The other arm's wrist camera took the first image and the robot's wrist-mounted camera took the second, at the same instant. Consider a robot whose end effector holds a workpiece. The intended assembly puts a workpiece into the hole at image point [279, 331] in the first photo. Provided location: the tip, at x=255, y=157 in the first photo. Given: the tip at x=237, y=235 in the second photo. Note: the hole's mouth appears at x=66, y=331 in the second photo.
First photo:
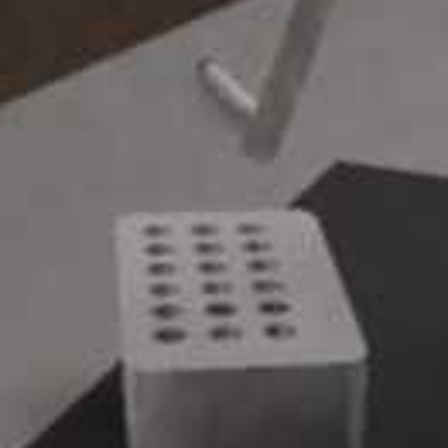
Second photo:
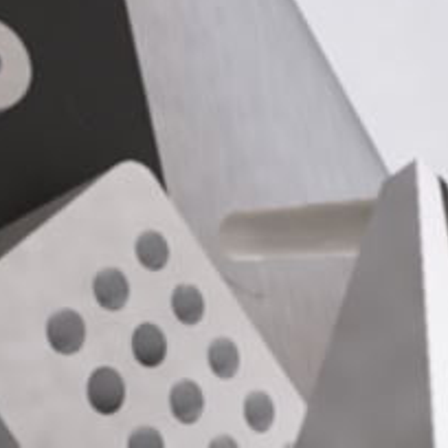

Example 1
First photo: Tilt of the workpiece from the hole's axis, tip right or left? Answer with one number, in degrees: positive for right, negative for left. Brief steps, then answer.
Tip at x=255, y=157
30 mm back along its center line: x=303, y=33
If it were straight, that would be at x=255, y=25
The difference has a component of 48.7 px right
At about 4.49 px/mm, that's 48.7 / 4.49 = 10.8 mm
Its rear end leans asin(10.8 / 30) = 21° that way, so its tip points left
So: -21
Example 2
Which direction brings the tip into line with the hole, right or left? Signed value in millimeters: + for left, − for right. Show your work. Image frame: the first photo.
Tip at x=255, y=157, hole at x=279, y=331
Gap along the axis ≈ 45.5 mm
Pushed straight in, it lands at x=256, y=334
Its miss has a component of 23.1 px left
Scale that way ≈ 3.96 px/mm
Offset = 23.1 / 3.96 = 5.8 mm
So: -5.8
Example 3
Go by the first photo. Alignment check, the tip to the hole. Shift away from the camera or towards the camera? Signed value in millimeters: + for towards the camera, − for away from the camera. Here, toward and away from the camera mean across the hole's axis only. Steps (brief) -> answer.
The first photo: tip at x=255, y=157, hole at x=279, y=331
The second photo: tip at x=237, y=235, hole at x=66, y=331
Let g be the gap along the axis, d the offset away from the first photo's camera, and s the offset to the right in the first photo
s ≈ -5.8 mm
In the first photo it looks 40.2 mm out along the axis: 0.9 g + 0.43 d = 40.2
In the second photo it looks -2.9 mm across the axis (down is positive): 0.98 d + 0.18 s = -2.9
Solving: g = 45.6 mm, d = -1.9 mm
So: -1.9
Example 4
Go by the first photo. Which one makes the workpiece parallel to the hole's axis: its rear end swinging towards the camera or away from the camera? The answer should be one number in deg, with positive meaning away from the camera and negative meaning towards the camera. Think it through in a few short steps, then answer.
If it were straight, the workpiece would be seen about 71° from end-on
It's seen about 78° from end-on
Its rear end leans 78 - 71 = 7° away from the camera, so its tip points towards the camera
So: -7
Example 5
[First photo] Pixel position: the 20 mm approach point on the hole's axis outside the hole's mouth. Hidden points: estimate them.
x=280, y=257
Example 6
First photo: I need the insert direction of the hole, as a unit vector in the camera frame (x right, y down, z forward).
[-0.04, 0.84, 0.55]
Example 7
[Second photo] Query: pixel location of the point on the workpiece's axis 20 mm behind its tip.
x=292, y=231
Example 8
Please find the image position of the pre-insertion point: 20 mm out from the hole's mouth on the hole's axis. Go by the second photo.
x=130, y=301
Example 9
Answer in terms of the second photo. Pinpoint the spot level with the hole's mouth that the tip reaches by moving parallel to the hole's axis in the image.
x=82, y=306
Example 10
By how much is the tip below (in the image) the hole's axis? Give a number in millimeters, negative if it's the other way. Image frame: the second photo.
-2.9
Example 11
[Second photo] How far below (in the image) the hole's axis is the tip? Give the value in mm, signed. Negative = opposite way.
-2.9
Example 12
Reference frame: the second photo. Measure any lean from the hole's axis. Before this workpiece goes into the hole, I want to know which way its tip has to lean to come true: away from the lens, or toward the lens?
Toward the lens
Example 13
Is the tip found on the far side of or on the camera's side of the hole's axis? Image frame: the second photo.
far side
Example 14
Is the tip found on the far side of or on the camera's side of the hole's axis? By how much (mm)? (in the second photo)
5.4 mm to the far side
